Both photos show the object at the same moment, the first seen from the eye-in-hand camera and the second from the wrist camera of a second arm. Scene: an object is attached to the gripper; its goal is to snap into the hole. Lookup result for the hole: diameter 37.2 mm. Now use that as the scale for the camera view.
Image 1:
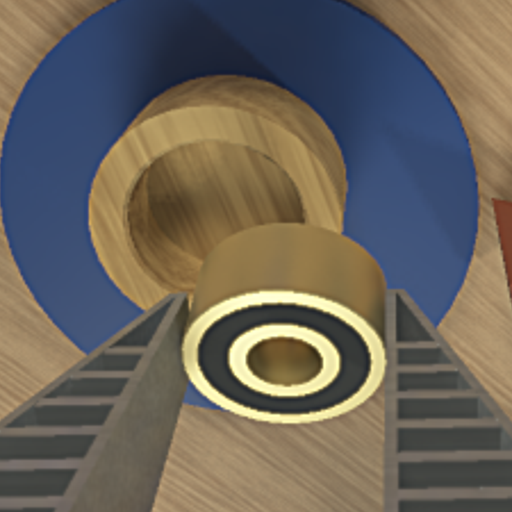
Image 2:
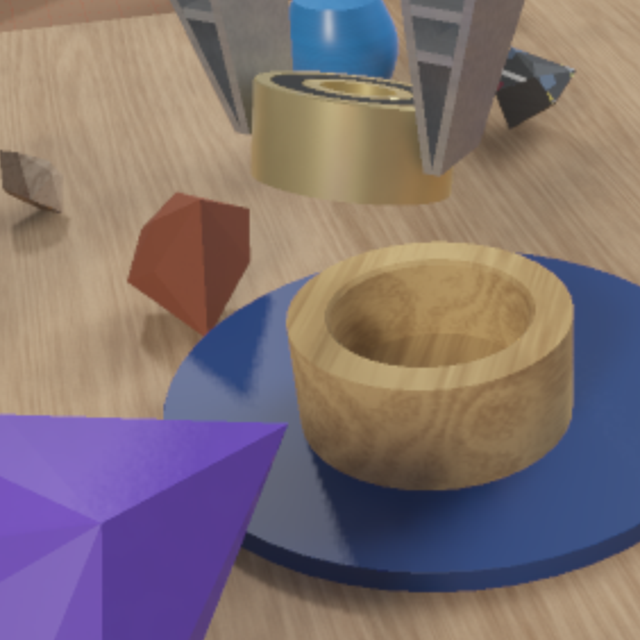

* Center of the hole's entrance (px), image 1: (216, 225)
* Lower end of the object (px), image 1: (292, 292)
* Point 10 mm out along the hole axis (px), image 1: (206, 247)
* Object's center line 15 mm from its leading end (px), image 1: (285, 355)
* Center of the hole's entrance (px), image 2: (430, 310)
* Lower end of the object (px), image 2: (352, 181)
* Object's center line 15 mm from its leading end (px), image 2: (357, 96)
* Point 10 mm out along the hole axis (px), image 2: (427, 261)
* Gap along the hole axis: 19.7 mm
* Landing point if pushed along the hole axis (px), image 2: (362, 277)
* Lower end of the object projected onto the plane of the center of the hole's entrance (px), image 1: (302, 245)
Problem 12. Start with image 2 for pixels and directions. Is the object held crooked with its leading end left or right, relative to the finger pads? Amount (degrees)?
0 degrees
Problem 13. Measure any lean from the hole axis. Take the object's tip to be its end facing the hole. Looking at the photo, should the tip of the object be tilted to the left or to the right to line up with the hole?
To the right.
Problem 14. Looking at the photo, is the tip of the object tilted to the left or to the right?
To the left.
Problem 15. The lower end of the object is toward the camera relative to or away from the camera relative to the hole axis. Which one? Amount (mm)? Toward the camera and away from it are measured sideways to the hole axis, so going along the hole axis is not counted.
Away, 13.9 mm
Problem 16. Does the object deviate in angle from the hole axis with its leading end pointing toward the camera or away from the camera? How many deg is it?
Toward, 14 degrees
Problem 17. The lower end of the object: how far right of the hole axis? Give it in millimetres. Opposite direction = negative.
-12.2
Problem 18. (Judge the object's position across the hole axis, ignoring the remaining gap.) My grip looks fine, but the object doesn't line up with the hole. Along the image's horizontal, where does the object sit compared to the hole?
To the left of it.
